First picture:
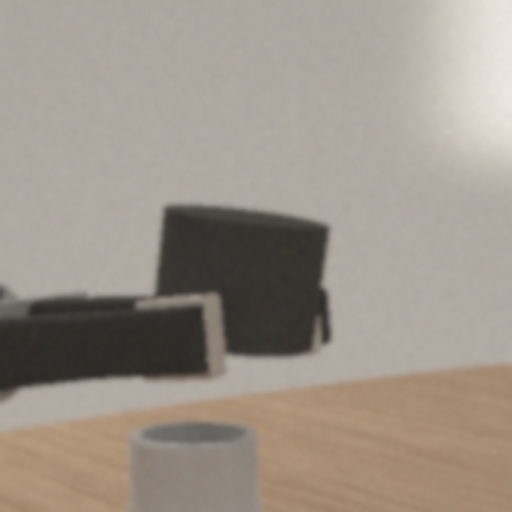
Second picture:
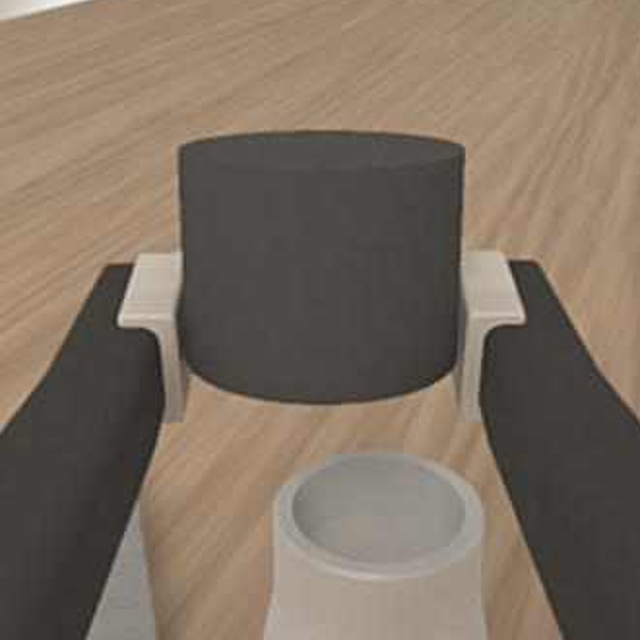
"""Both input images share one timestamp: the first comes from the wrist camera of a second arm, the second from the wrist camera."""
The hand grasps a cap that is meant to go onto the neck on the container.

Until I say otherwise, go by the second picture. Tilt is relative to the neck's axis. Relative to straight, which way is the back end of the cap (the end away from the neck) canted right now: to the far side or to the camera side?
Far side
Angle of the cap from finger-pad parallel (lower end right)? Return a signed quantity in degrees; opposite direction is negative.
0
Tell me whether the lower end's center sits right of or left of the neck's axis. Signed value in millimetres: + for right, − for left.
-7.4
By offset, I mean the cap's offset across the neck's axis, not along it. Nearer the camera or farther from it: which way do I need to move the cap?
Nearer the camera.
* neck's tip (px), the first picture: (193, 432)
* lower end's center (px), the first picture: (231, 338)
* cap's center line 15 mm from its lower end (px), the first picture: (240, 268)
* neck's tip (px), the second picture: (378, 506)
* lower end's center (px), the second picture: (321, 354)
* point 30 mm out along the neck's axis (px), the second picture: (382, 295)
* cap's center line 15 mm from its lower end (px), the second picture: (321, 238)
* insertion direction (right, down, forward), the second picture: [0.01, 0.91, 0.41]
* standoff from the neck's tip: 19.5 mm
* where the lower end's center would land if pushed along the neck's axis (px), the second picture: (322, 483)
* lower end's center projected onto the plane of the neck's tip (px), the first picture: (232, 429)
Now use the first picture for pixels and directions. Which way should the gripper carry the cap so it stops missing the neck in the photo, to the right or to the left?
It should carry it to the left.
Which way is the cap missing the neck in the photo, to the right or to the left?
It's missing it to the right.
